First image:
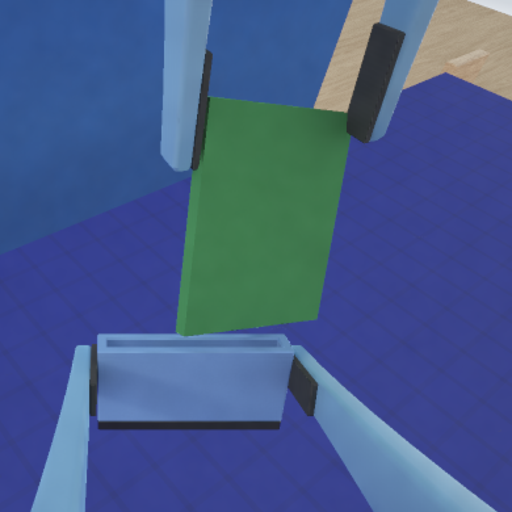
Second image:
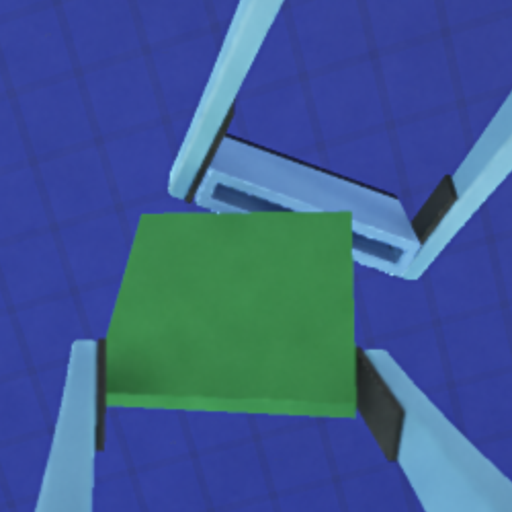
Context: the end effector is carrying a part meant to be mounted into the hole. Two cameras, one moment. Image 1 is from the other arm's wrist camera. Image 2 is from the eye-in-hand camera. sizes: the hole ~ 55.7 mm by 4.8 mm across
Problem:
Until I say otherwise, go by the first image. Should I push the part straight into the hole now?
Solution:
Not yet. Tilt the part's tail end 12° closer to the camera, pivoting on its leading end. Turn it 27° clockwise, as seen from its tail end. Move the part 17.2 mm left and 6.9 mm closer to the camera. Then push it straight in.

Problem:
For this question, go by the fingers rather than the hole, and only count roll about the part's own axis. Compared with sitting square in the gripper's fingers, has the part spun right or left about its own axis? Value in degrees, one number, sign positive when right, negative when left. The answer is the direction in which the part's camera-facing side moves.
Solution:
11

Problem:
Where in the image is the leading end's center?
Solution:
(250, 325)

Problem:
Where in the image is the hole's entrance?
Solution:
(193, 342)

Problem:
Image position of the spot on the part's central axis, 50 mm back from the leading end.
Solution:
(274, 165)

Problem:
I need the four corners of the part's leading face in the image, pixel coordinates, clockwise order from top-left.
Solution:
(175, 332), (307, 315), (316, 319), (183, 337)

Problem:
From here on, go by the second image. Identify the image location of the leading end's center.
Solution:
(243, 218)

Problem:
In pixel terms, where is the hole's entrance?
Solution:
(308, 225)

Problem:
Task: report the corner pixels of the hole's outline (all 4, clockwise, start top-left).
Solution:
(217, 183), (405, 251), (396, 265), (210, 198)

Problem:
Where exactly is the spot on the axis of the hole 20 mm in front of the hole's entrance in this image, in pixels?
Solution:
(318, 261)

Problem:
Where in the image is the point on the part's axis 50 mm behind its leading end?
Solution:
(226, 349)

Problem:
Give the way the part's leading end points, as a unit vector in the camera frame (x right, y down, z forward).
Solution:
[0.21, -0.65, 0.73]

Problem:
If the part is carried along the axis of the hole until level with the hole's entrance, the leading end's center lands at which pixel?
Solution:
(242, 210)

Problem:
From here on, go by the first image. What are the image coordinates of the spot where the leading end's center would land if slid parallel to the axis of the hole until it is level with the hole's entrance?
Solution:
(248, 338)
